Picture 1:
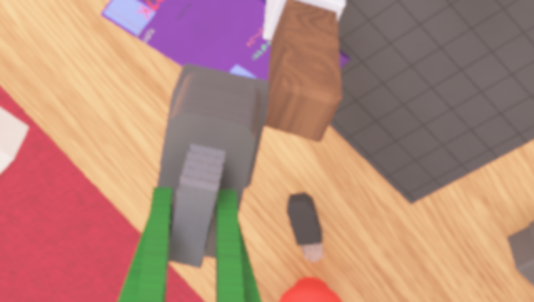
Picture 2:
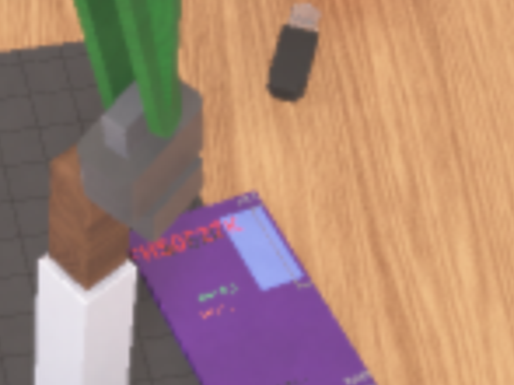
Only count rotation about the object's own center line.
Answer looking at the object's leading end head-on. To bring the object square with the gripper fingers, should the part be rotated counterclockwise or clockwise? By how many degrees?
8° clockwise
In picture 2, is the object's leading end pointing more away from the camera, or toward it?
away
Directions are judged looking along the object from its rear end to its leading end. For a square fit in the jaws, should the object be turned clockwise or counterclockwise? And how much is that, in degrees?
8° counterclockwise
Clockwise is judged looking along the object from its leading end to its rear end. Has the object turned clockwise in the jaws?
no
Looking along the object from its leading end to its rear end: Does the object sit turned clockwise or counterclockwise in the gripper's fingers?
counterclockwise
